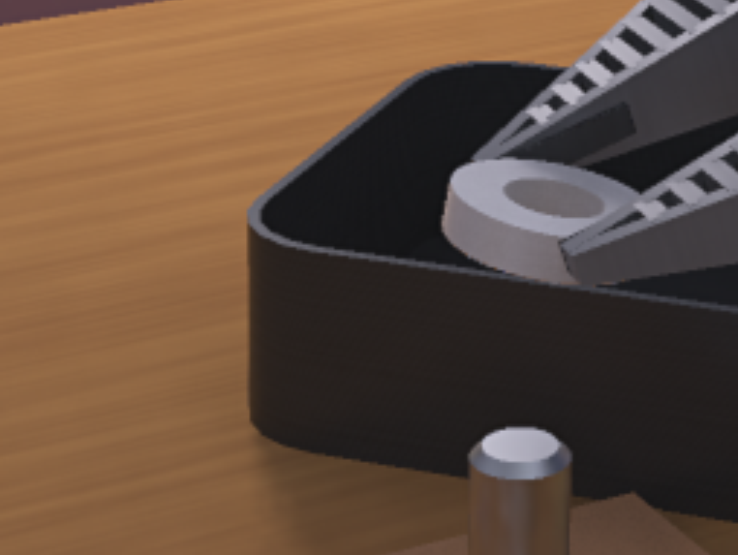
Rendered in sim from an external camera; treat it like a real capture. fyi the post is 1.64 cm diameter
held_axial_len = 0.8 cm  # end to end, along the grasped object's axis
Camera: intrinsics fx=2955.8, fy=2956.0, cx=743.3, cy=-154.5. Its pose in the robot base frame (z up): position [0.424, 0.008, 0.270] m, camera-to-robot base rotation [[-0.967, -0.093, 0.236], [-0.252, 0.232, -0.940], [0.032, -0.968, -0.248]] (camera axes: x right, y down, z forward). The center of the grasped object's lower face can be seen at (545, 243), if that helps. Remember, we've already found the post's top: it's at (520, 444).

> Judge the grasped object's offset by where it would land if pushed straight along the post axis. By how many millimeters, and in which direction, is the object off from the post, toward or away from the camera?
19.0 mm away from the camera
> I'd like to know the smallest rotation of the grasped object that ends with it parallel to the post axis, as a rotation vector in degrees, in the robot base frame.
[-4, 9, 0]
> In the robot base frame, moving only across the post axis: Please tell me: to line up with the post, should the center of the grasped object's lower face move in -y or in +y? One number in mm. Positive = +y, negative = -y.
19.2
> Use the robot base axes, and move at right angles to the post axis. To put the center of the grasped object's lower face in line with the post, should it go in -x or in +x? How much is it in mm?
2.6 mm -x
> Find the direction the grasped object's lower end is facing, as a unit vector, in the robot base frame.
[0.16, 0.07, -0.98]
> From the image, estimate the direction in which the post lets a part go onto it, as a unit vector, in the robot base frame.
[0.00, 0.00, -1.00]
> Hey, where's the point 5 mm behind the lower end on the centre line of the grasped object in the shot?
(551, 215)
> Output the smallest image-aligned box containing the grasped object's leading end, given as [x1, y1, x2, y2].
[442, 203, 647, 286]
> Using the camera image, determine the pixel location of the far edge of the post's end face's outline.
(520, 428)
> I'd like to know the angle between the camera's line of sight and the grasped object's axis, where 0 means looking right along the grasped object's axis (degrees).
70
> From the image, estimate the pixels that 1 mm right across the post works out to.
6.3
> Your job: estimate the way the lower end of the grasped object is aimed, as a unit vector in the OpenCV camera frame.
[-0.20, 0.96, 0.21]
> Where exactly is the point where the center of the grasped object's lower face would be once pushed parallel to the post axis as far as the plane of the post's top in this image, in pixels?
(542, 394)
